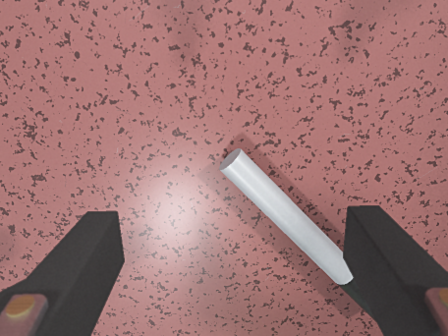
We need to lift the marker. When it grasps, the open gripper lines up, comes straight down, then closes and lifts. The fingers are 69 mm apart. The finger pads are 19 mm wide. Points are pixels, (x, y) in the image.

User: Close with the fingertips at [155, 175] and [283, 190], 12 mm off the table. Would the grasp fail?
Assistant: Yes
